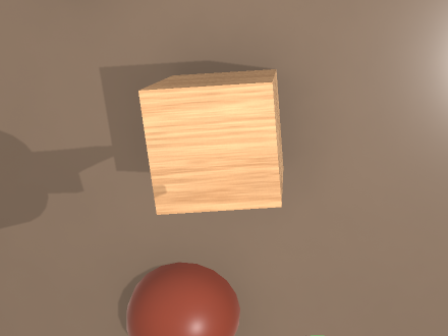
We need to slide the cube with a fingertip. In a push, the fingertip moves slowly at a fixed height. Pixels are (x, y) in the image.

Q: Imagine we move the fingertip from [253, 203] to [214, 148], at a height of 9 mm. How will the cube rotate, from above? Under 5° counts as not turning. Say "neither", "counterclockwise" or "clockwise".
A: clockwise
